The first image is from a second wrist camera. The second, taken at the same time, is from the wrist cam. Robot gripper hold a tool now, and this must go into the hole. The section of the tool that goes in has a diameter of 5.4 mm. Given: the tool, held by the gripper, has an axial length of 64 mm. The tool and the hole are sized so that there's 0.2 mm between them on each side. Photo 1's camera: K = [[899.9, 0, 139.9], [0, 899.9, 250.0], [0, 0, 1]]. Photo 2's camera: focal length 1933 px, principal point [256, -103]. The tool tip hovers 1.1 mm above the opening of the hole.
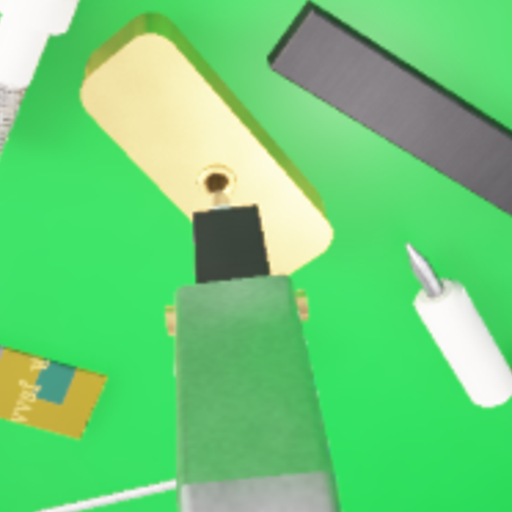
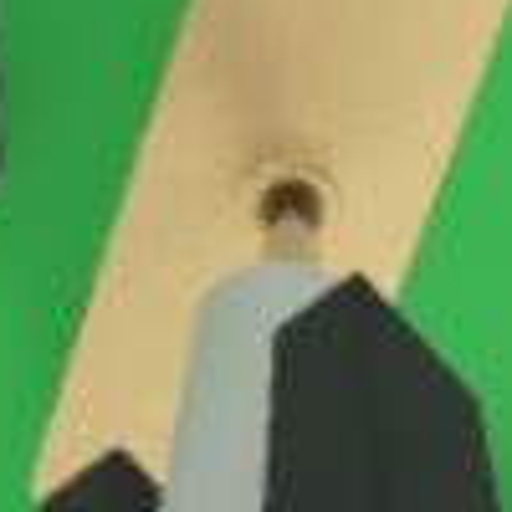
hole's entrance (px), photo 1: [217, 184]
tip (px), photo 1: [219, 189]
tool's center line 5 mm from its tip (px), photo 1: [220, 198]
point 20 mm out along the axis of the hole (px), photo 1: [221, 226]
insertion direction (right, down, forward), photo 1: [0.02, -0.54, 0.84]
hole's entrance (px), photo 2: [288, 212]
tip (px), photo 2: [292, 210]
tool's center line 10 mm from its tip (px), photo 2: [287, 266]
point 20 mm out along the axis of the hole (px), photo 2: [282, 327]
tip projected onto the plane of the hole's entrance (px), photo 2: [293, 204]
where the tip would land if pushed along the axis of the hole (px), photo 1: [219, 187]
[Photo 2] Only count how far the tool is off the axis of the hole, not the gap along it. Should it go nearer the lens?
No
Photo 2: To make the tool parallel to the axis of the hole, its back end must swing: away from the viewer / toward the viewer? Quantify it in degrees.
1 degree toward
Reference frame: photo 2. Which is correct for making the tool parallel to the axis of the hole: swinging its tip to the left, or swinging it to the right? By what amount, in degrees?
1 degree left
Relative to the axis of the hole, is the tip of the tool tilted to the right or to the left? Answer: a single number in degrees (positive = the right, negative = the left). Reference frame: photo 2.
1
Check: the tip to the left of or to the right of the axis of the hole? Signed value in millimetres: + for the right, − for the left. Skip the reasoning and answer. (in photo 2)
0.3
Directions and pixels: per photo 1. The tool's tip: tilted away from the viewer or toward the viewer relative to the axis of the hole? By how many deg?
2 degrees away
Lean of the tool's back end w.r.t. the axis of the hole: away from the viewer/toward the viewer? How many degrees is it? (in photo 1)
2 degrees toward
